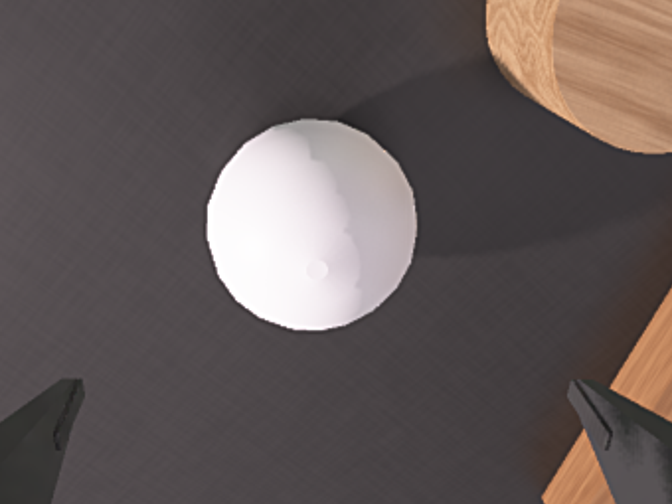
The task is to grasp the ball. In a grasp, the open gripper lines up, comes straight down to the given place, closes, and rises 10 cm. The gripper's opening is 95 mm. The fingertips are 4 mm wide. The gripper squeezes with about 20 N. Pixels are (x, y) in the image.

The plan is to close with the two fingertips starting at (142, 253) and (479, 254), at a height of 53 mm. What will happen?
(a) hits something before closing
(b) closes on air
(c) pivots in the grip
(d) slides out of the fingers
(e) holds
d
